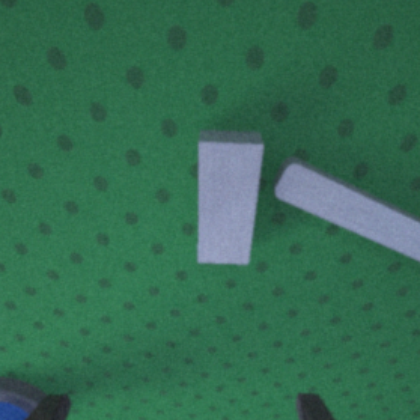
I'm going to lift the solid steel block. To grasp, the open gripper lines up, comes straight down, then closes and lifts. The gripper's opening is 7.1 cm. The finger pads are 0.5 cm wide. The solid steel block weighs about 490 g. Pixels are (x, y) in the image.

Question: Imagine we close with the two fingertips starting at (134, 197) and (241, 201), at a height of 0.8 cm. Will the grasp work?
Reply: No.
